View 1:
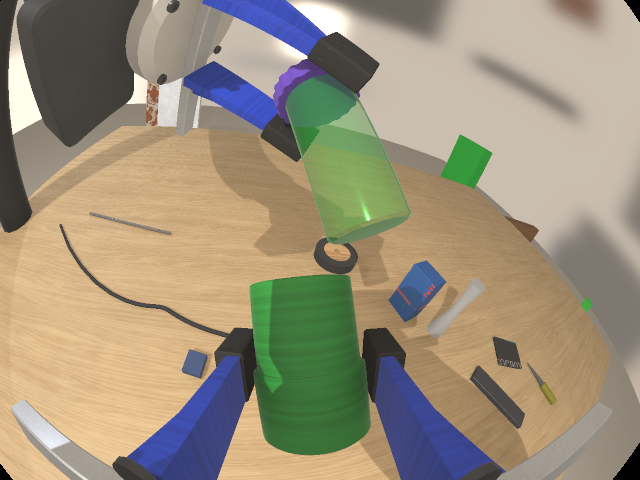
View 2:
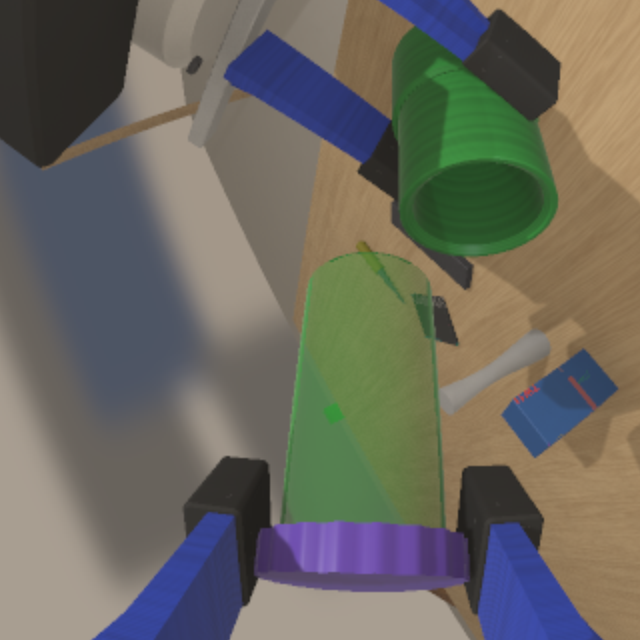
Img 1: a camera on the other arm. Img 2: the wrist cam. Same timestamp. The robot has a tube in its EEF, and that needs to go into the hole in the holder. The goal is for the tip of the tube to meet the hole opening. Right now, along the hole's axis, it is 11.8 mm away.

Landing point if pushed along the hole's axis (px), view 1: x=377, y=268
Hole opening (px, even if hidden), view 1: x=299, y=282
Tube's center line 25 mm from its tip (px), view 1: x=345, y=162
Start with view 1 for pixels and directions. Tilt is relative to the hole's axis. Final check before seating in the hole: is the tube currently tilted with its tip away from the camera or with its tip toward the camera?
It is tilted with its tip 6° away from the camera.
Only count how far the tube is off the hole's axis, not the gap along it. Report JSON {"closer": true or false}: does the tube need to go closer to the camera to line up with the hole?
{"closer": false}
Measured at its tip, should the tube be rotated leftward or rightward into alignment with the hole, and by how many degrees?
Leftward, 9°
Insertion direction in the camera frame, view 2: [0.03, -0.85, 0.53]
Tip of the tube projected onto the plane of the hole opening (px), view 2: x=370, y=248
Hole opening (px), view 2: x=479, y=214
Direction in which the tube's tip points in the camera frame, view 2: [0.03, -0.73, 0.68]
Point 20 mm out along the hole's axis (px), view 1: x=294, y=228
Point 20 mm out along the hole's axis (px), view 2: x=489, y=295
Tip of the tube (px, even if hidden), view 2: x=369, y=292
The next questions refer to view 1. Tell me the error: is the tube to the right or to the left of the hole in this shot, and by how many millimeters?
To the right, 25.5 millimeters
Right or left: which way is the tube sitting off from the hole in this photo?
right
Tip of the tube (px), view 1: x=371, y=231
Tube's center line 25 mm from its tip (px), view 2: x=366, y=390
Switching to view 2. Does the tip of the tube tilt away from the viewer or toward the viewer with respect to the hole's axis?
Away
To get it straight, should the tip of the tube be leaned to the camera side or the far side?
Lean it 11° to the camera side.
